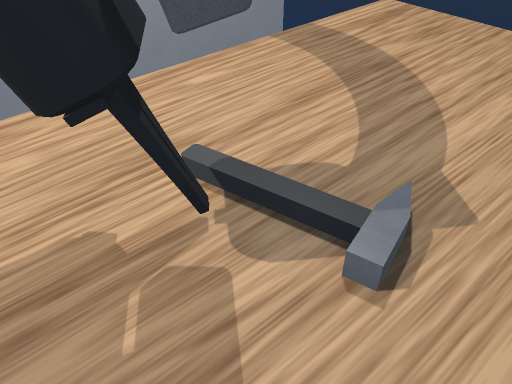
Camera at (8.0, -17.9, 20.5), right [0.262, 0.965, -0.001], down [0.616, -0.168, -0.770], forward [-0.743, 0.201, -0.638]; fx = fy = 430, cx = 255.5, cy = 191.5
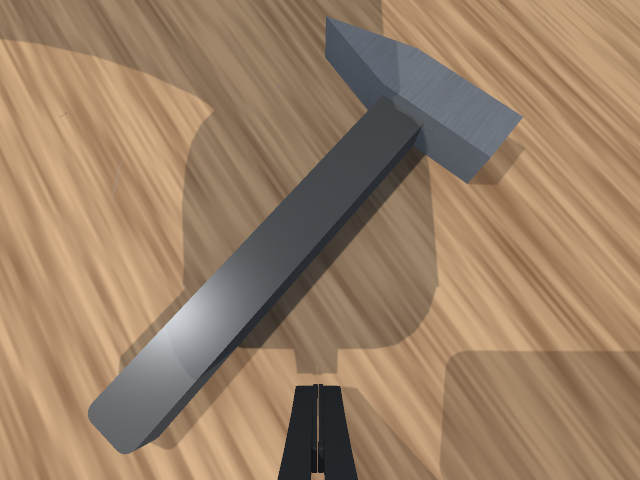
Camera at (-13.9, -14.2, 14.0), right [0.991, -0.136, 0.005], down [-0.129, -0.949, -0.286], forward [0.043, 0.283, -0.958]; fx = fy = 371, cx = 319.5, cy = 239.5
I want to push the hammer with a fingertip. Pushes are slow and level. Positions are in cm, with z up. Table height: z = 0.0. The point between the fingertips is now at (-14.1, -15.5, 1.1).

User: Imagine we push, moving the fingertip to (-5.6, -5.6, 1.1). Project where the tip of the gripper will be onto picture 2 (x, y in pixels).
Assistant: (492, 104)

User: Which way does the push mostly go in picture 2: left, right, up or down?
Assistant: up

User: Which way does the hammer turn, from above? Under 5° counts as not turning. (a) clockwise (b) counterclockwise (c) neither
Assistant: b
